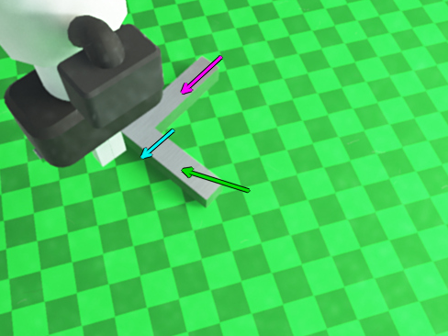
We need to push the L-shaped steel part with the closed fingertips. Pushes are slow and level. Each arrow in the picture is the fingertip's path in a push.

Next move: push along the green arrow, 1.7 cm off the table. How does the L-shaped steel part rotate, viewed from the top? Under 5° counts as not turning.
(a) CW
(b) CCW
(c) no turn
a
